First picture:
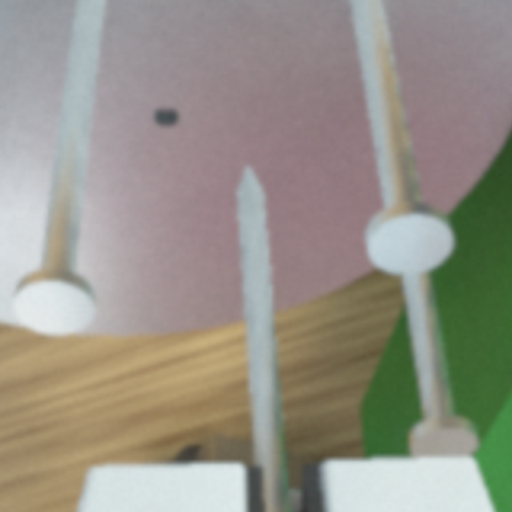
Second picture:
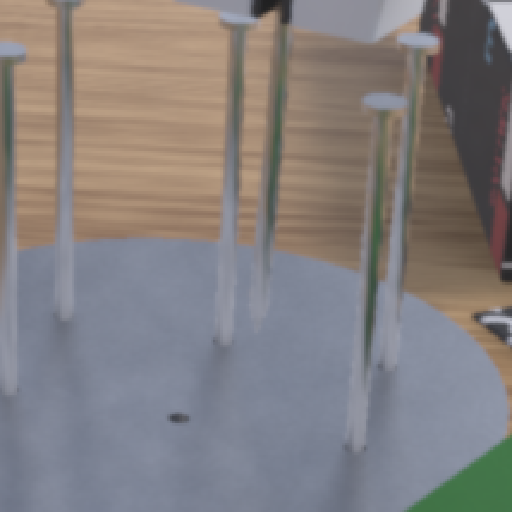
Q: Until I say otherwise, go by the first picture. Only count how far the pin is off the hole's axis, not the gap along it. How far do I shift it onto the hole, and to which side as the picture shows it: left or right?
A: 7.3 mm to the left

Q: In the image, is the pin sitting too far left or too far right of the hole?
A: Right

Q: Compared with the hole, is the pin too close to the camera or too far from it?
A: Too close

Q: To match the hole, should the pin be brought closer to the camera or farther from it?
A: Farther
